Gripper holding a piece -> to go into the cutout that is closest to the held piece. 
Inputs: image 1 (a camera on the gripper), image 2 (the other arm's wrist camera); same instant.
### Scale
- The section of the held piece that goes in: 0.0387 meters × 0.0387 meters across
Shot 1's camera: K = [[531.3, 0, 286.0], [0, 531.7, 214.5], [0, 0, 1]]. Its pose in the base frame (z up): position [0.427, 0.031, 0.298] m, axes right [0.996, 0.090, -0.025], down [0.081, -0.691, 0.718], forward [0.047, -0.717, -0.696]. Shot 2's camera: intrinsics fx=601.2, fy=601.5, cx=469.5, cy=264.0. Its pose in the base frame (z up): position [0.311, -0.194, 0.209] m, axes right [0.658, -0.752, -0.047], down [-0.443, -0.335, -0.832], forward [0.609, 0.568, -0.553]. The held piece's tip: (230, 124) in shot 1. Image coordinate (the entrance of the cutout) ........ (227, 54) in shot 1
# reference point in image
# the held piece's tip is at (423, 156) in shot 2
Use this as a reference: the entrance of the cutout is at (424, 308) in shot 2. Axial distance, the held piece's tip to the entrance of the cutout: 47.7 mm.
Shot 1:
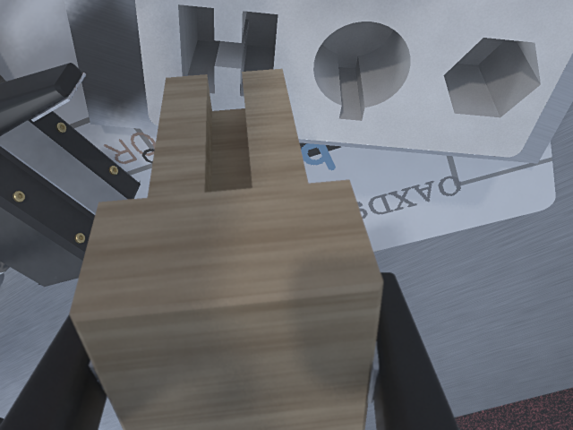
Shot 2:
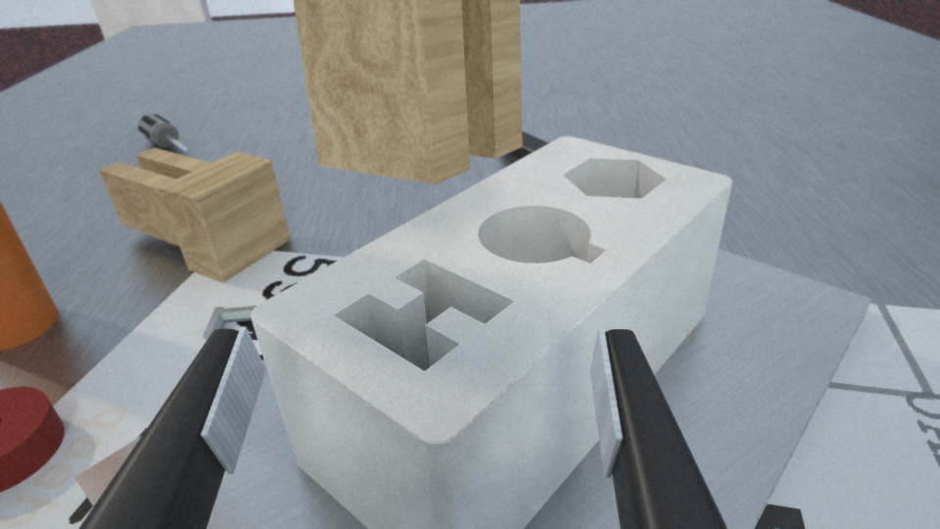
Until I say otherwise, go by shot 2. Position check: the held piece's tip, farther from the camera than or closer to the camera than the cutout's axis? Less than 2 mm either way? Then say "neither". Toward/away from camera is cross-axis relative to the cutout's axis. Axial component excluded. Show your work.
Shot 2: tip at (423, 156), cutout at (424, 308)
Shot 1: tip at (230, 124), cutout at (227, 54)
Let g be the gap along the axis, d the offset away from shot 2's camera, and s the offset to the right in shot 2
s ≈ 4.1 mm
In shot 2 it looks 40.3 mm out along the axis: 0.79 g + 0.61 d - 0.01 s = 40.3
In shot 1 it looks 22.8 mm out along the axis: 0.5 g - 0.73 d + 0.47 s = 22.8
Solving: g = 47.8 mm, d = 4.2 mm
=> Farther
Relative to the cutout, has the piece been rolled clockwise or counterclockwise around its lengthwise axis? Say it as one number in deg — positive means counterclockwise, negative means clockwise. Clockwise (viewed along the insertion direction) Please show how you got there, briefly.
Across its tip, its midline runs from (370, 149) to (483, 163)
Matched to the cutout, that would run from (376, 147) to (477, 166)
So it's rolled about 7° counterclockwise
=> 7
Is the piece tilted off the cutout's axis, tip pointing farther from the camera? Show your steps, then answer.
If it were straight, the piece would be seen about 67° from end-on
It's seen about 76° from end-on
Its back end leans 76 - 67 = 9° farther from the camera, so its tip points closer to the camera
=> No
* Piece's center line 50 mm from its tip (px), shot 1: (234, 214)
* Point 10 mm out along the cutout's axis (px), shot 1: (225, 67)
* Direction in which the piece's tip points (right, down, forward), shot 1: [-0.10, -0.64, 0.76]
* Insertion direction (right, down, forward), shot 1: [0.03, -0.72, 0.70]
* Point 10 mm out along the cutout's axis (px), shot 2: (421, 281)
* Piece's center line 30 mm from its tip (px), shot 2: (413, 36)
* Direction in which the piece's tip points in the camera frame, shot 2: [0.05, 0.91, 0.41]
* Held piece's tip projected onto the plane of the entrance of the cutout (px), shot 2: (436, 298)
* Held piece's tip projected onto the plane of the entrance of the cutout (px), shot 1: (241, 55)
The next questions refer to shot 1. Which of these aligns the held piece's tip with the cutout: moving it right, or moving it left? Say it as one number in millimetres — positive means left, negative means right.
5.7
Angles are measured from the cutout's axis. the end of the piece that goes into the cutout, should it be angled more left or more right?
right
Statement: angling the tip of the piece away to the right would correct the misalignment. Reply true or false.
true
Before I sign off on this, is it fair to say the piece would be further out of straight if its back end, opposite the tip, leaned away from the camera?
No
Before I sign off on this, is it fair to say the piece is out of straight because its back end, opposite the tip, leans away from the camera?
No
